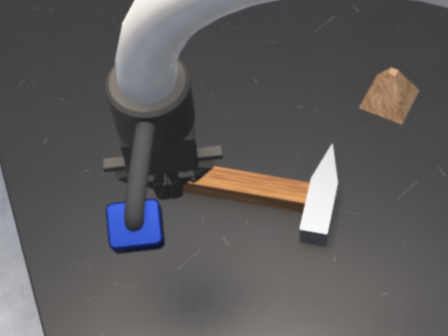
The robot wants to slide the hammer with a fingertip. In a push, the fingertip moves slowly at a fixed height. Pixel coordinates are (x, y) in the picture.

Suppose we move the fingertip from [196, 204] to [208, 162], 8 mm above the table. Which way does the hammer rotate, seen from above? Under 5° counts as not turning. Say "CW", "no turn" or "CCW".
CW
